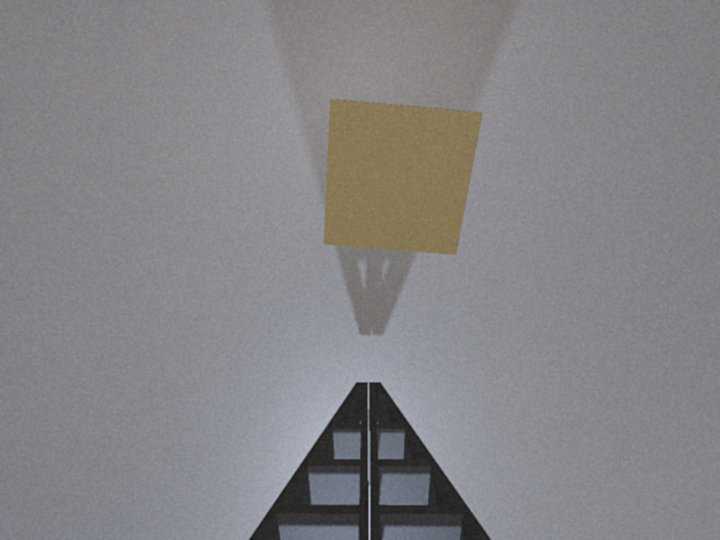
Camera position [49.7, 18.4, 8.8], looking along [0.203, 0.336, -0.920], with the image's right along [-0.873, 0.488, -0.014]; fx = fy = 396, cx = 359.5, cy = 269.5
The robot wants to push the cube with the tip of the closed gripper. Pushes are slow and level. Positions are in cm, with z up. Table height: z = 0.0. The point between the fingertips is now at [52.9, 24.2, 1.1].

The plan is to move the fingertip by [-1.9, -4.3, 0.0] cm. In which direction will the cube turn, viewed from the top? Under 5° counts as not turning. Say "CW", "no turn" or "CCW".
CW

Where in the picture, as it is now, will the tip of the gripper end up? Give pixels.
[346, 212]

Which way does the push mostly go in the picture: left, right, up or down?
up

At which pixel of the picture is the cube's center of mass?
[393, 171]
